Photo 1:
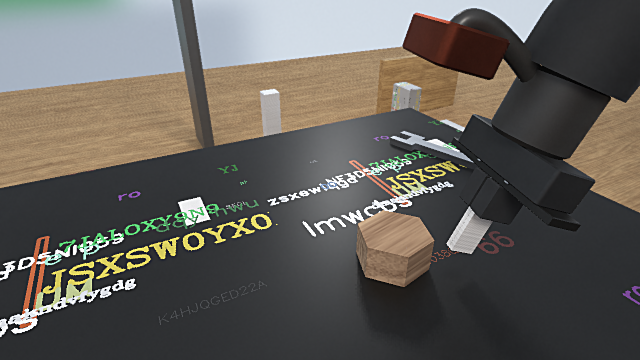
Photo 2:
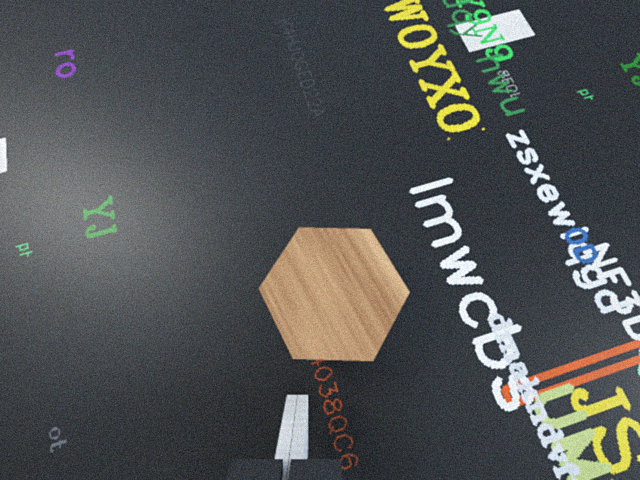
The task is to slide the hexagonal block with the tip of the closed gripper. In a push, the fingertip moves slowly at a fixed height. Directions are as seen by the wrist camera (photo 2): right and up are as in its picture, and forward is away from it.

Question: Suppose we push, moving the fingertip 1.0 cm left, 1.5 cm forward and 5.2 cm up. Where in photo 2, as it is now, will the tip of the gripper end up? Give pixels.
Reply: (278, 285)

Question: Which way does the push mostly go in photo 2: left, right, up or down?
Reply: up

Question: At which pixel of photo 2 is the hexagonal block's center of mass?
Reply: (332, 294)

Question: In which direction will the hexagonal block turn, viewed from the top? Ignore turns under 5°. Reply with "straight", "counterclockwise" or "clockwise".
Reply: clockwise
